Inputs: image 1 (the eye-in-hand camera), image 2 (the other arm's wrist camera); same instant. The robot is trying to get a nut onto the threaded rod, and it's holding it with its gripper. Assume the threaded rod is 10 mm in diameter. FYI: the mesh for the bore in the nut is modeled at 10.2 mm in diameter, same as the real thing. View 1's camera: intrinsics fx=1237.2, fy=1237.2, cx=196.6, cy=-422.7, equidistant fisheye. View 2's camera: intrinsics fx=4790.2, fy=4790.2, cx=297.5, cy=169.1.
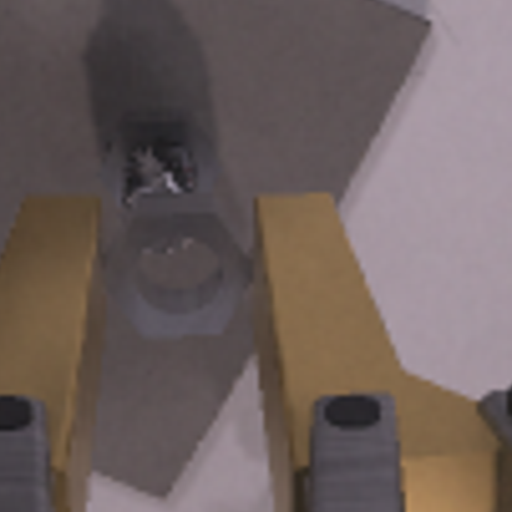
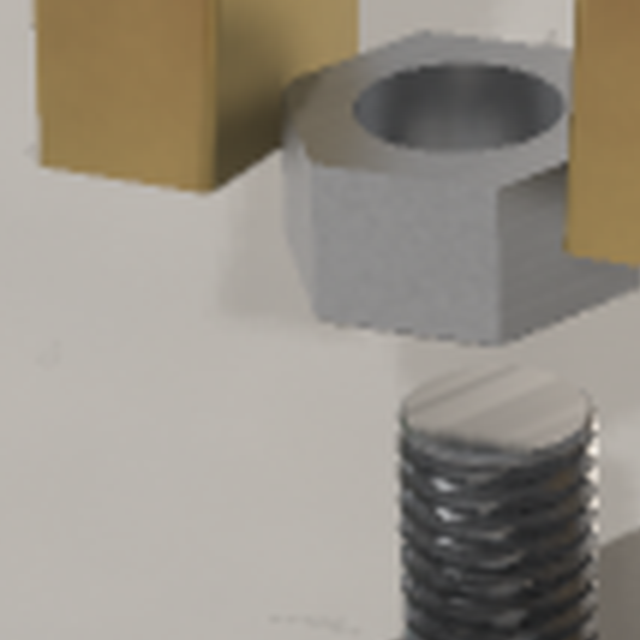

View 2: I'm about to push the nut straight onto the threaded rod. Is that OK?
No. Shift the nut 1.5 mm right and 3.1 mm toward the camera. Then guide it straight on.
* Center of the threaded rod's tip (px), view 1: [157, 221]
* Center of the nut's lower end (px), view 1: [178, 252]
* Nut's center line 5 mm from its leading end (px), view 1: [178, 266]
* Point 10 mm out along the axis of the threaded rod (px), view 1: [156, 245]
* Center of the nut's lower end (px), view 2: [462, 265]
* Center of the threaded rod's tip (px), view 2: [496, 408]
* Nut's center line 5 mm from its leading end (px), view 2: [460, 172]
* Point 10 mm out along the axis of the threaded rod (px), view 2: [493, 225]
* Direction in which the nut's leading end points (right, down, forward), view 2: [0.03, 0.90, 0.43]
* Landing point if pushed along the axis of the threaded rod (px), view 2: [464, 379]
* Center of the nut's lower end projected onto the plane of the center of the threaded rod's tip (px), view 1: [178, 237]
